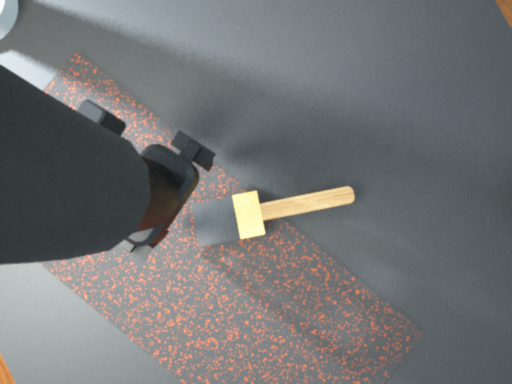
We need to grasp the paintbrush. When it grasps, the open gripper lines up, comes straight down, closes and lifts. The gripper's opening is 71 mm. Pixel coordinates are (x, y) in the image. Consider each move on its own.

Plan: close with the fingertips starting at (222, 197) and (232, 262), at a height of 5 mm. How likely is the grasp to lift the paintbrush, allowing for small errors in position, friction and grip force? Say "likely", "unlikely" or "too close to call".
too close to call

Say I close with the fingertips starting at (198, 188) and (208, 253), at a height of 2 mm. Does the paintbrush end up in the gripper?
Yes

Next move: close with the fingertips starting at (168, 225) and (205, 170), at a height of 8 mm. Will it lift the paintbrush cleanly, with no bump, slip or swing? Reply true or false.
false

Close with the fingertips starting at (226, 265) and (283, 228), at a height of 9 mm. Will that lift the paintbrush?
No.

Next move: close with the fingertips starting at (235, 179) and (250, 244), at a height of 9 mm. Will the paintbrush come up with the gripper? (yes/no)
yes

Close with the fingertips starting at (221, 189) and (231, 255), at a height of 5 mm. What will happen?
It's held firmly, and lifts cleanly.

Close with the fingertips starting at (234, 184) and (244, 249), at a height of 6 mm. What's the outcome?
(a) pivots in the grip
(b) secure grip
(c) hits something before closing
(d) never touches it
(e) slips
b

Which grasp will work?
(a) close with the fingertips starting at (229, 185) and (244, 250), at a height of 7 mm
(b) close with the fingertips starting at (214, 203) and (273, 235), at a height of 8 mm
(a)

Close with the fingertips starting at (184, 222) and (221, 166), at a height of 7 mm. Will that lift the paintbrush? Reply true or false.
false

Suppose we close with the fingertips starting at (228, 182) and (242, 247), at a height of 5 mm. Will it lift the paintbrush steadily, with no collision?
Yes
